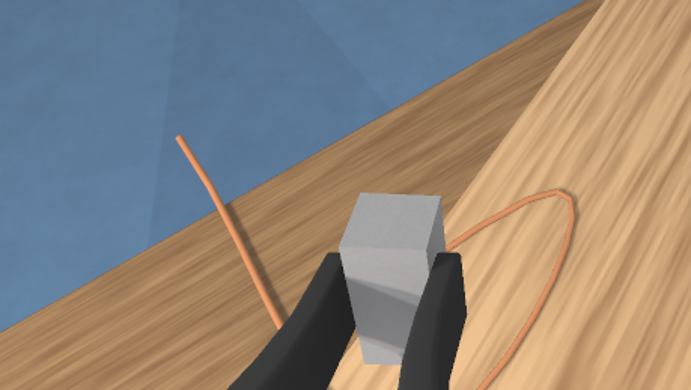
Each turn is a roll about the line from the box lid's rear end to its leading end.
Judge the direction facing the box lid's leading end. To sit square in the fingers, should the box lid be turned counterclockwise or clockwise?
clockwise
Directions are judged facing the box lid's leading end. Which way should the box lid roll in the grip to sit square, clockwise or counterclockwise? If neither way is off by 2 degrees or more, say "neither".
clockwise
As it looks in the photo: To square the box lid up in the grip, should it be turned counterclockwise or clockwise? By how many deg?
3.6 degrees counterclockwise
